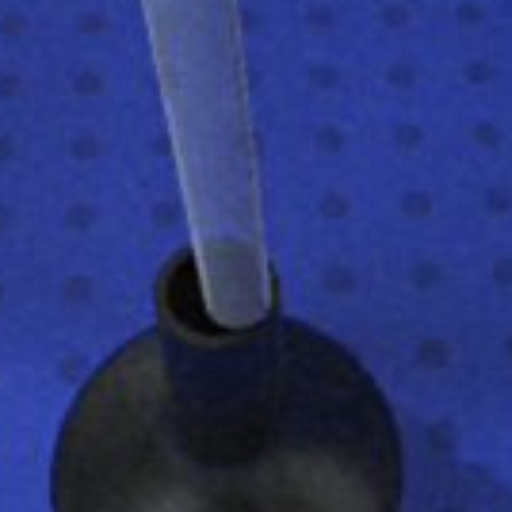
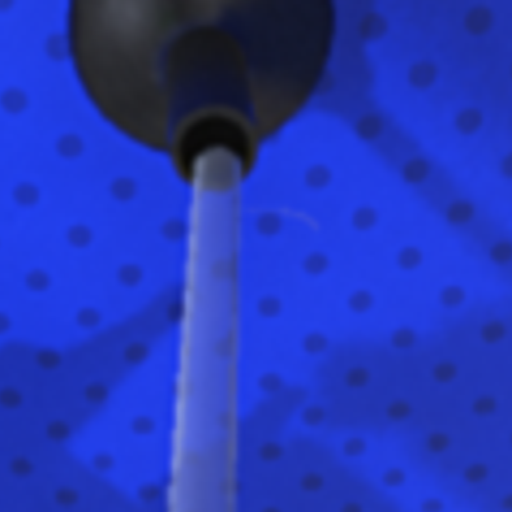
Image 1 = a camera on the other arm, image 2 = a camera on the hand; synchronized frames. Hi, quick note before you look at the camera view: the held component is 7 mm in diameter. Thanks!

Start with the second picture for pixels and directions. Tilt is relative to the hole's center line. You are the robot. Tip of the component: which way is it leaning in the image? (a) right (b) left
a
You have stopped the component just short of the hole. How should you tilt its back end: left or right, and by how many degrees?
Right, 4°
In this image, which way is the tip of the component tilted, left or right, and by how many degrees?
Right, 4 degrees
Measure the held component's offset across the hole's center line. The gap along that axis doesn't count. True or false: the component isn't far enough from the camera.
False
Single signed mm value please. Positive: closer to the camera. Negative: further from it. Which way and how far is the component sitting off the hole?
-2.8
